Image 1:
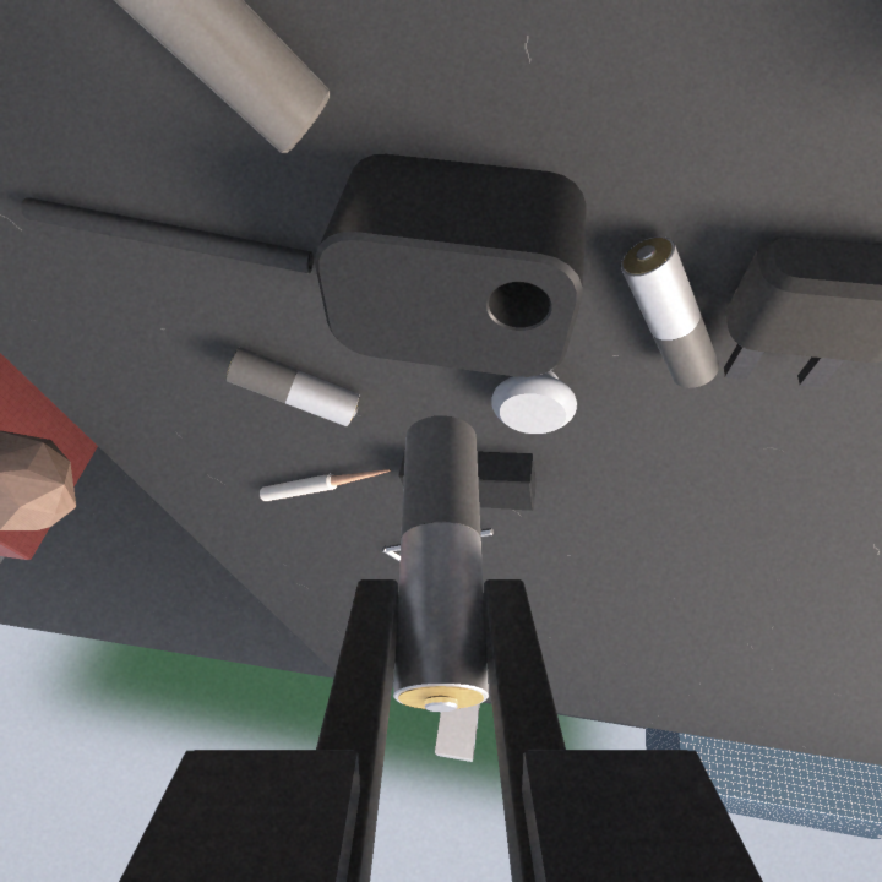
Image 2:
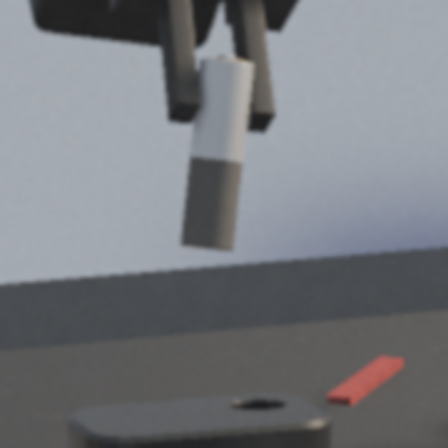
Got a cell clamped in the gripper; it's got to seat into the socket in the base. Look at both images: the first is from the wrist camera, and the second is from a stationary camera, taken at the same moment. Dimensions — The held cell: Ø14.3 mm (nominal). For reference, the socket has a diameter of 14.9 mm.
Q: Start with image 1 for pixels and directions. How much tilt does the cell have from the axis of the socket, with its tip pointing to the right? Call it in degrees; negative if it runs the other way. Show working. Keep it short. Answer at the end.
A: Tip at (441, 436)
50 mm back along its center line: (441, 699)
If it were straight, that would be at (388, 699)
The difference has a component of 52.4 px to the right
At about 6.54 px/mm, that's 52.4 / 6.54 = 8.0 mm
Its rear end leans asin(8.0 / 50) = 9° that way, so its tip points to the left
=> -9
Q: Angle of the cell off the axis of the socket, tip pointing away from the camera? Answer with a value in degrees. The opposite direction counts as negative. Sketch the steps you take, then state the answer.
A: If it were straight, the cell would be seen about 57° from end-on
It's seen about 52° from end-on
Its rear end leans 57 - 52 = 5° nearer to the camera, so its tip points further from the camera
=> 5
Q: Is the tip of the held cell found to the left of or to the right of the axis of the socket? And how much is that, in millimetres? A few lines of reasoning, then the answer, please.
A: Tip at (441, 436), socket at (518, 307)
Gap along the axis ≈ 42.1 mm
Pushed straight in, it lands at (469, 295)
Its miss has a component of 50.7 px to the left
Scale that way ≈ 4.11 px/mm
Offset = 50.7 / 4.11 = 12.3 mm
=> left, 12.3 mm
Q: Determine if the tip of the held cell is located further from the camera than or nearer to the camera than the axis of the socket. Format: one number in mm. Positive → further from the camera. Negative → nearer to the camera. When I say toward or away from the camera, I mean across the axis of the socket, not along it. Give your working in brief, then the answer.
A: Image 1: tip at (441, 436), socket at (518, 307)
Image 2: tip at (206, 249), socket at (257, 404)
Let g be the gap along the axis, d the offset away from image 1's camera, and s the offset to the right in image 1
s ≈ -12.3 mm
In image 1 it looks 27.1 mm out along the axis: 0.68 g + 0.73 d + 0.05 s = 27.1
In image 2 it looks 40.8 mm out along the axis: 0.98 g - 0.19 d + 0.05 s = 40.8
Solving: g = 42.0 mm, d = -1.2 mm
=> -1.2
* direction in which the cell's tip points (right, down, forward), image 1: [0.00, -0.79, 0.61]
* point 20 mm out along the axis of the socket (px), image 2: (255, 329)
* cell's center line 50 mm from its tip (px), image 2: (226, 60)
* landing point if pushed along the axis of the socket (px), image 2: (211, 406)
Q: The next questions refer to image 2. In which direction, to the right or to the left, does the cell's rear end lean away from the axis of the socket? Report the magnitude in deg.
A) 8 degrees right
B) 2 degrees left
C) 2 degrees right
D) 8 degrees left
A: A
